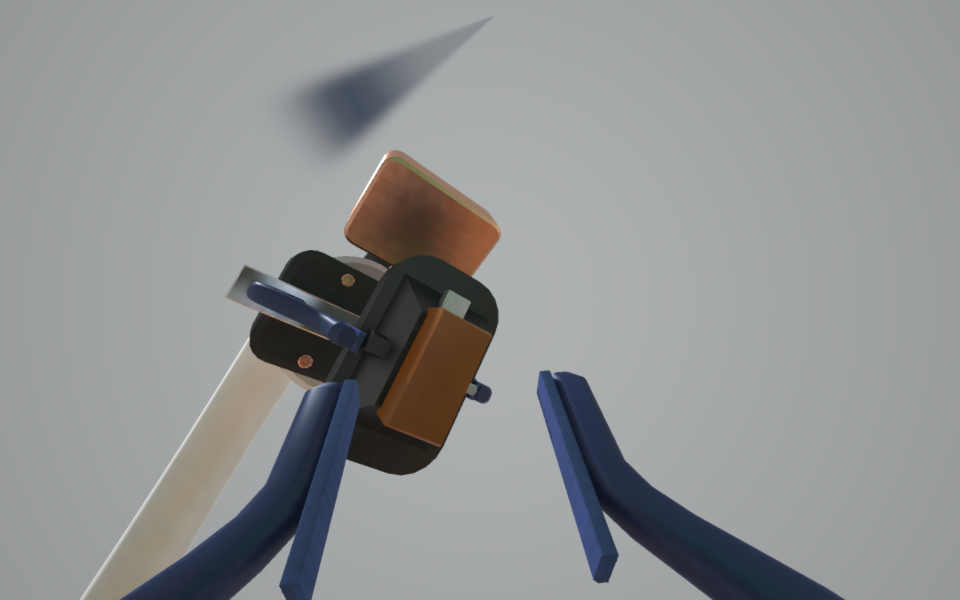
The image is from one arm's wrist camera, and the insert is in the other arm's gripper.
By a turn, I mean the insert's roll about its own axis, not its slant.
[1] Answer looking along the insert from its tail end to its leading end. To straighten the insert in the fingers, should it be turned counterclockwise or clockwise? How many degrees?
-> 2° clockwise

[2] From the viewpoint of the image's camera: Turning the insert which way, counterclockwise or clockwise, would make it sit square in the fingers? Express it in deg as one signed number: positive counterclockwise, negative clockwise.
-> 2

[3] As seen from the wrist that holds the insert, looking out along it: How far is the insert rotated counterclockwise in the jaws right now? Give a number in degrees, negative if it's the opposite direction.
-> 2

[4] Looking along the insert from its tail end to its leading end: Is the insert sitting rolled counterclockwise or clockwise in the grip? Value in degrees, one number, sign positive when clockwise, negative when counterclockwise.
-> -2
